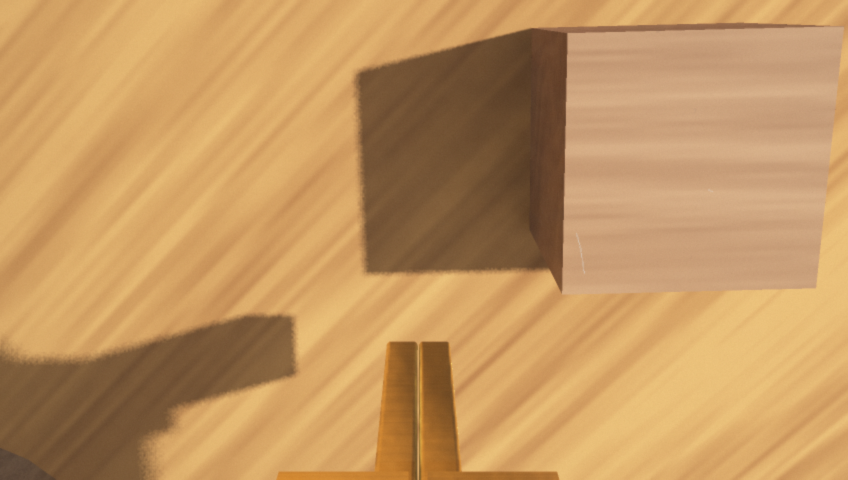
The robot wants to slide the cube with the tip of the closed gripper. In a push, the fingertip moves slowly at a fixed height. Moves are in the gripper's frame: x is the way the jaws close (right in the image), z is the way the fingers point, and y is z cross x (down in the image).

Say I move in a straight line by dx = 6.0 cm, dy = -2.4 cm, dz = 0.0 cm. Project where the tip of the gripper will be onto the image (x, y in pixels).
(787, 244)

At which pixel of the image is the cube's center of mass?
(660, 145)

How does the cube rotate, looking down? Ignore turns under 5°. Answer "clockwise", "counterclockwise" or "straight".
counterclockwise
